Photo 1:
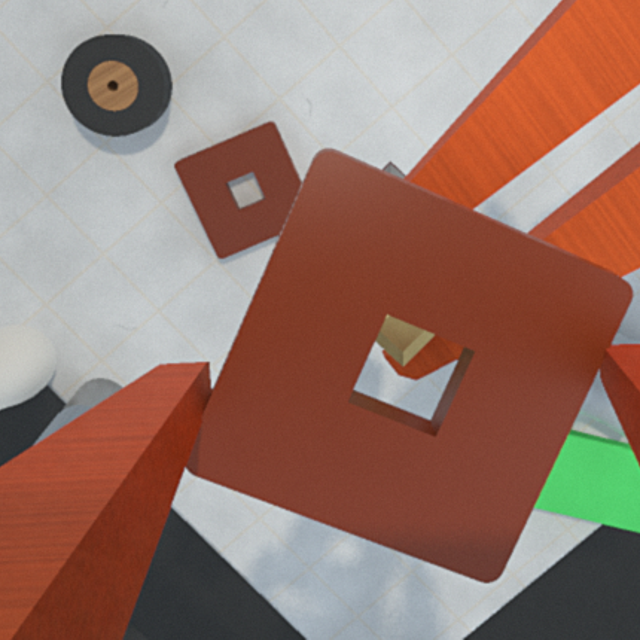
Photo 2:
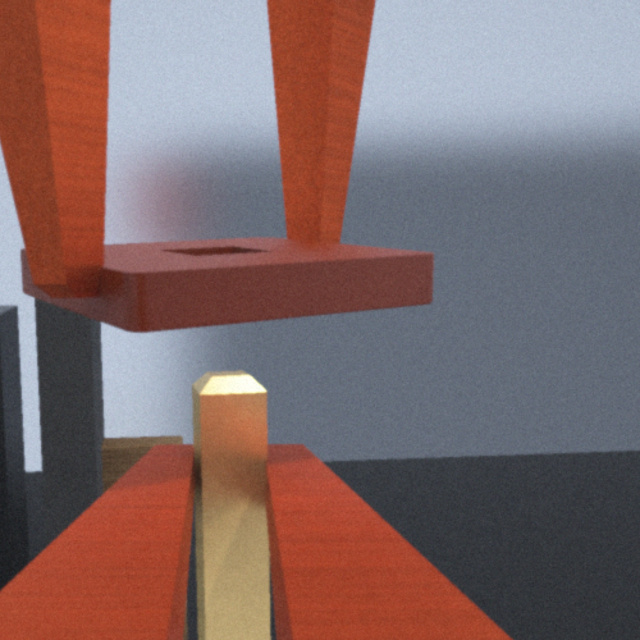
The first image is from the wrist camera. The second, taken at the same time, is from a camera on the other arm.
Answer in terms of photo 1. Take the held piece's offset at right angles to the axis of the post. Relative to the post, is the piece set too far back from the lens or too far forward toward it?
Too far back from the lens, 2 mm.
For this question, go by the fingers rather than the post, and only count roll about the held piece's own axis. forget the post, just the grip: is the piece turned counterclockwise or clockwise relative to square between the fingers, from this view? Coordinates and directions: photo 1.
clockwise
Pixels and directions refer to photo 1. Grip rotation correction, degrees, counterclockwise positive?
+26°
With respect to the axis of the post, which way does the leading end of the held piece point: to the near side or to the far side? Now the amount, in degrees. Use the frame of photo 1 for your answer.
3° to the far side
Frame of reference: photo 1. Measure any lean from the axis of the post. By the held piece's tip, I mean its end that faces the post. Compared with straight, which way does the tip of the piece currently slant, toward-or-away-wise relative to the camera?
Away from the camera
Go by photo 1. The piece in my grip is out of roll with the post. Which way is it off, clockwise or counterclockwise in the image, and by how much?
Counterclockwise, by 20°.
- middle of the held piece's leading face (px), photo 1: (407,362)
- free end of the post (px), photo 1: (402,327)
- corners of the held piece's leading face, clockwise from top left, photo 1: (319,142), (623,275), (487,564), (185,450)
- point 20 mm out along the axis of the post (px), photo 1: (406,374)
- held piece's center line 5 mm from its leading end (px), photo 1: (410,373)
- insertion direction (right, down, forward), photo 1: [-0.07, -0.20, 0.98]
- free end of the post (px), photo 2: (227,373)
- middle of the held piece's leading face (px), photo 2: (215,298)
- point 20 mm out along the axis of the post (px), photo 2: (225,230)
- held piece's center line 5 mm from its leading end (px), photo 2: (215,262)
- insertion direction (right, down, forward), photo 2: [0.02, 0.99, 0.11]
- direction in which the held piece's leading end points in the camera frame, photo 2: [0.01, 0.98, 0.18]
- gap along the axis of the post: 11 mm
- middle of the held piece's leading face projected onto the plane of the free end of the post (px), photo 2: (217,373)
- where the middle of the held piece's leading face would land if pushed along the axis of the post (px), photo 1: (405,337)
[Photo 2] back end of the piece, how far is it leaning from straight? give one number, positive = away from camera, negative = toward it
-4°
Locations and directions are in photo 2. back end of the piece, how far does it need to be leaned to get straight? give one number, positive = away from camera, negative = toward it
+4°
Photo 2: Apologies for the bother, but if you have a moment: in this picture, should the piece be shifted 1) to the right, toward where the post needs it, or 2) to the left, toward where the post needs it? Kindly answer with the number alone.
1
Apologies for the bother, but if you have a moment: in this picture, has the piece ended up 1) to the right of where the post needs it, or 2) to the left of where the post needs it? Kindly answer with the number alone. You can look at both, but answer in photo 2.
2
